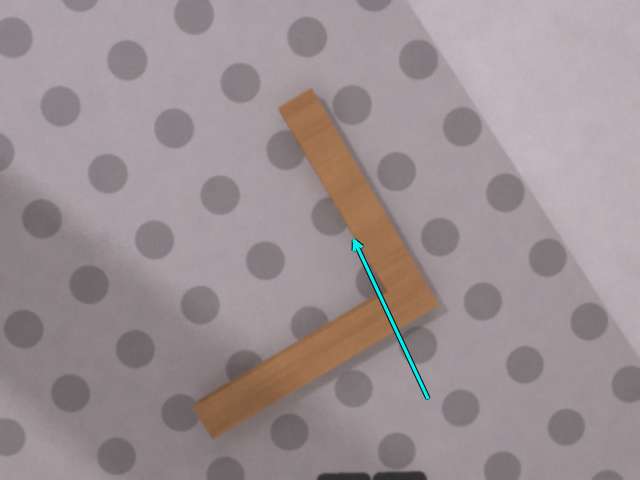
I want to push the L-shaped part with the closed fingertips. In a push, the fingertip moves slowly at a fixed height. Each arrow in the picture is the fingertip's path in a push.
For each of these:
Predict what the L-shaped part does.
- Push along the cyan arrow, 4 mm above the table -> It slides, and turns counterclockwise by about 25° (seen from above).
